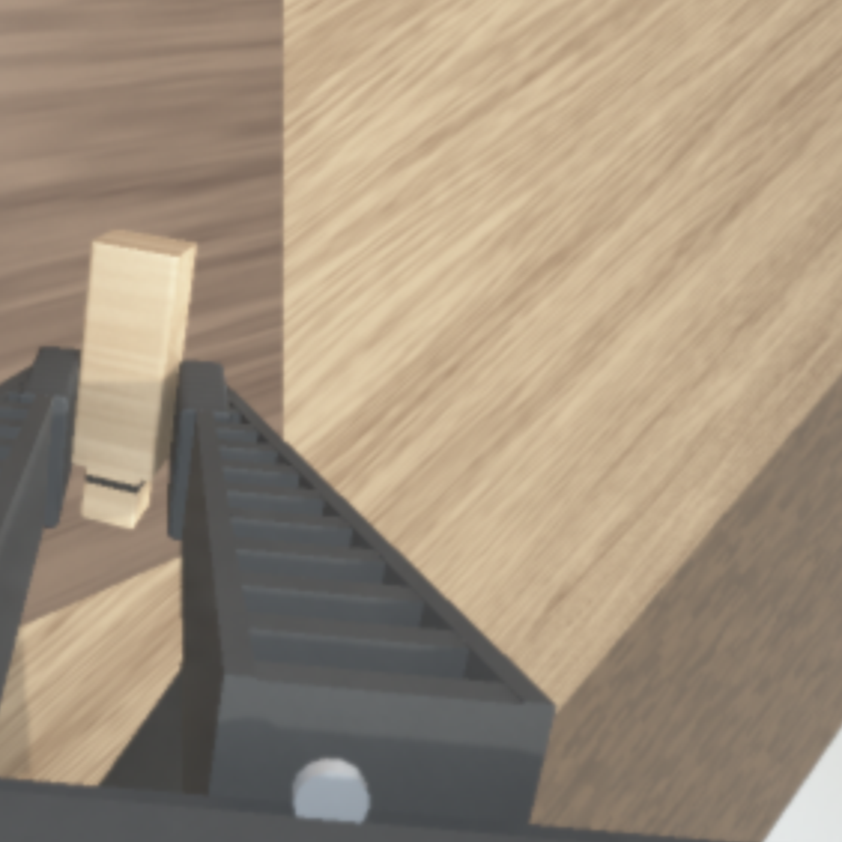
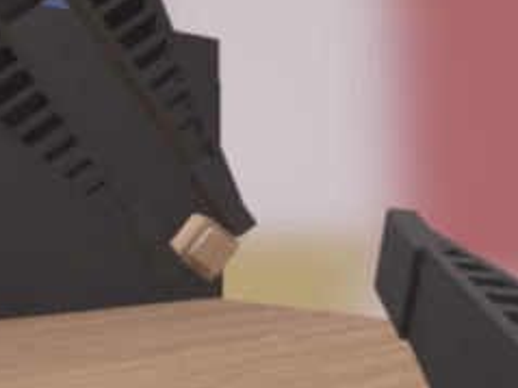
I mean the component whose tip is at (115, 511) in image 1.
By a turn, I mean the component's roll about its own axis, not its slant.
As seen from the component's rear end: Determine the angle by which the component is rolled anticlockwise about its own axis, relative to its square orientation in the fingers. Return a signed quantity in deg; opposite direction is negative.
-15
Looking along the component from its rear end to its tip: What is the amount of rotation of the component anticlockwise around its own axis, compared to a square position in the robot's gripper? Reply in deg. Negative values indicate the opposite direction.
-15
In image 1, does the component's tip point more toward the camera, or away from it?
away
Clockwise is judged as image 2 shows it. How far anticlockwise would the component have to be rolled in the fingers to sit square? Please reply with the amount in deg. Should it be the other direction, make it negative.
-15
